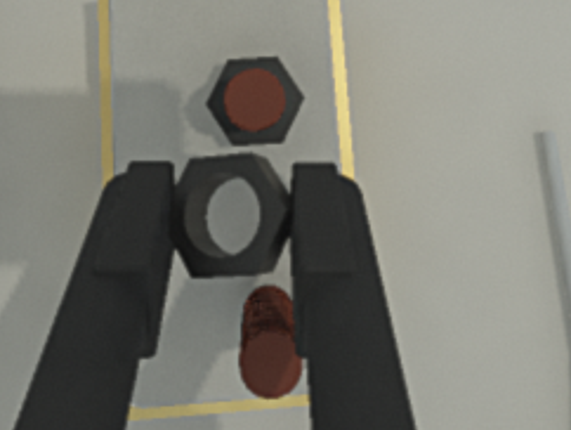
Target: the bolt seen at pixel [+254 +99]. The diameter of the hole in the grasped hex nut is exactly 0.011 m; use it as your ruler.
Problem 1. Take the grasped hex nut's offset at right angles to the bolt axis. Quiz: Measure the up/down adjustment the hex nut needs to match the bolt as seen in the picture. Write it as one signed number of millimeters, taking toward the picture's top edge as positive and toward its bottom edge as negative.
+17.2 mm
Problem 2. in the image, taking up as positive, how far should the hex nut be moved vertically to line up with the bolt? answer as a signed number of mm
+17.2 mm
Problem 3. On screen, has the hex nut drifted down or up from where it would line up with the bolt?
Down
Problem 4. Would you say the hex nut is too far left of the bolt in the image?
Yes
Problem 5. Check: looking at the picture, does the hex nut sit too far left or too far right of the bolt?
Too far left
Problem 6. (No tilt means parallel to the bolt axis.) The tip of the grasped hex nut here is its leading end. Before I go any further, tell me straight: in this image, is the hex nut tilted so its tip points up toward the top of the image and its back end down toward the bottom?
No
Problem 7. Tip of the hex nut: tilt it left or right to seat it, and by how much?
Left by 17°
